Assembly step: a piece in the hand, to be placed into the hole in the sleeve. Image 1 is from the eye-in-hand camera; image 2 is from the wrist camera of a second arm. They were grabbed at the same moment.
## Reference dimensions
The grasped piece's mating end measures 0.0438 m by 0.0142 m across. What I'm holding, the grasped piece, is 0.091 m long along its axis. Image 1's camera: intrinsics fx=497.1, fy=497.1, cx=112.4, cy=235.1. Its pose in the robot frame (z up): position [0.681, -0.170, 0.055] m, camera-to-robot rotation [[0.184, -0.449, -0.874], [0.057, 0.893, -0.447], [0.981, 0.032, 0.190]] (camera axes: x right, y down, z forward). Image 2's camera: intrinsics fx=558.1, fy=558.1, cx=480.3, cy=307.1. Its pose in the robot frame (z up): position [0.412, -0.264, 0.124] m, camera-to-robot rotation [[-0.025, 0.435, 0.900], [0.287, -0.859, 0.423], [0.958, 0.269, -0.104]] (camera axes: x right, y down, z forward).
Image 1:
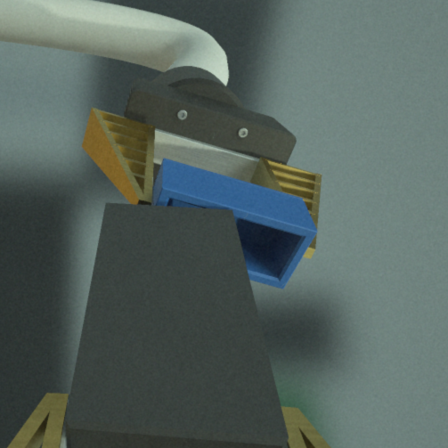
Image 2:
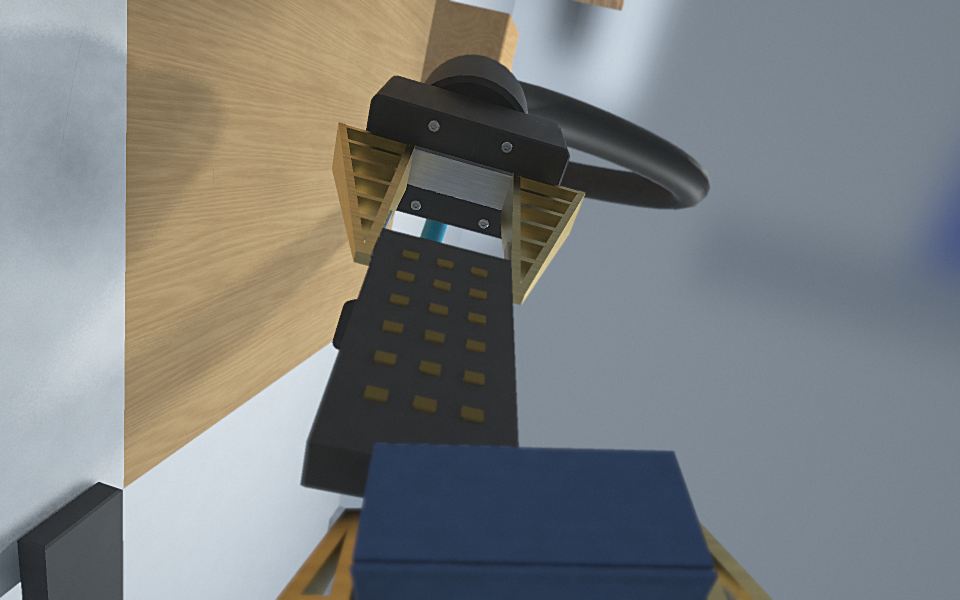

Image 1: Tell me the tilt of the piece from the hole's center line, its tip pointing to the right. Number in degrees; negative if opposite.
-1
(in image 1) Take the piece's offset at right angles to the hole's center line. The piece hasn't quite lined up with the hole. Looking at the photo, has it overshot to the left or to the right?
It has overshot to the left.
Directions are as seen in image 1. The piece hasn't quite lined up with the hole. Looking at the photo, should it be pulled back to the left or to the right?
It should be pulled back to the right.
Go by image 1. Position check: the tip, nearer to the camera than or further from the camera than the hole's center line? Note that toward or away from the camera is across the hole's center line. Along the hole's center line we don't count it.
Nearer
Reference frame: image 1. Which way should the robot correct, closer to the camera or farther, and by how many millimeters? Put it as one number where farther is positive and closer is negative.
+10.3 mm
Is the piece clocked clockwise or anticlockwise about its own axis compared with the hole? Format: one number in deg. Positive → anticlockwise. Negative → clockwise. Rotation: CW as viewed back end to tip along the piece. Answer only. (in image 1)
+14
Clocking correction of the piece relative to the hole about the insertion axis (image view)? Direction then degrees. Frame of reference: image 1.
CW 14 deg
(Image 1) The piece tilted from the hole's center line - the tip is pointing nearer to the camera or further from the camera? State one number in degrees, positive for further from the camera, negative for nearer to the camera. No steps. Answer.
0
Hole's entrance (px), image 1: [225, 241]
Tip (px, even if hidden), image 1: [166, 222]
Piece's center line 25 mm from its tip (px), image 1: [167, 263]
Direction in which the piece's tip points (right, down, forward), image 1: [0.08, -0.54, 0.84]
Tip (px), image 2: [408, 488]
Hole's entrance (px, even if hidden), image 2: [519, 490]
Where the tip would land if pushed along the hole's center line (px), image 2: [408, 491]
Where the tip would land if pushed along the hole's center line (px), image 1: [166, 221]
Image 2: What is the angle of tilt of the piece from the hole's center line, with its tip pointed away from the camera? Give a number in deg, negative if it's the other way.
0
